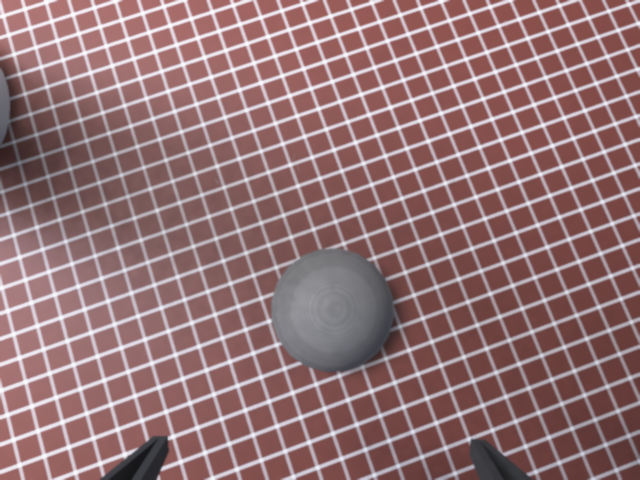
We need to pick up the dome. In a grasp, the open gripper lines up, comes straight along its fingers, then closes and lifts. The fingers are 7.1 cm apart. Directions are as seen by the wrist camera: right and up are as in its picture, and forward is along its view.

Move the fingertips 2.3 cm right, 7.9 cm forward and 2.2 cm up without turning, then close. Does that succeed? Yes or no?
No

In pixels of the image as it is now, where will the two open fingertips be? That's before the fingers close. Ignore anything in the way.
(287, 304) and (463, 305)
